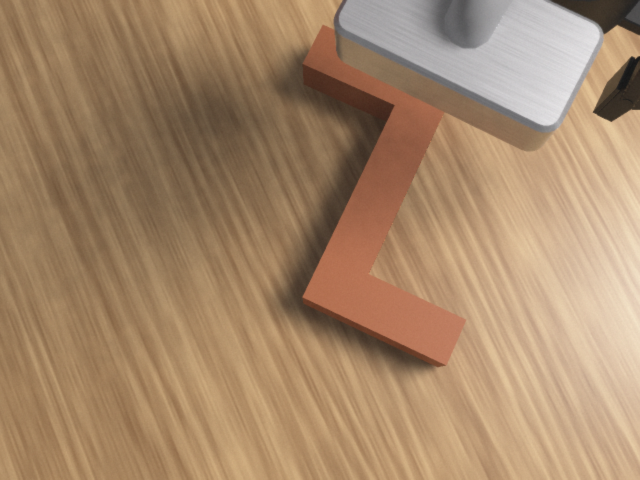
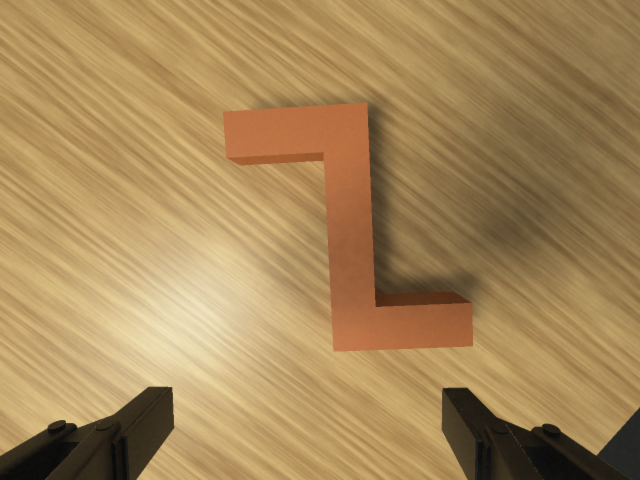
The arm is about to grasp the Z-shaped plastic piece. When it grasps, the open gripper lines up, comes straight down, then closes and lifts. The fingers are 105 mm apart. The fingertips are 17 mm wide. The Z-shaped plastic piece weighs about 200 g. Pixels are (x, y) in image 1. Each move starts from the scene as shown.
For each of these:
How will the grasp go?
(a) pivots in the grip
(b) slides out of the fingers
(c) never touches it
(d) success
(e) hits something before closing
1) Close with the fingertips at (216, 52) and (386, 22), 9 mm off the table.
b
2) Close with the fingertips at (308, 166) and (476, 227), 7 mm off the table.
d
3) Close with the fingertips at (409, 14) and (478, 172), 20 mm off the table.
b
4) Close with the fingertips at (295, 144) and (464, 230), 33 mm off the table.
c
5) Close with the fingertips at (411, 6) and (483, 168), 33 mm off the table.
c
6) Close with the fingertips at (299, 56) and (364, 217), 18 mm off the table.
e
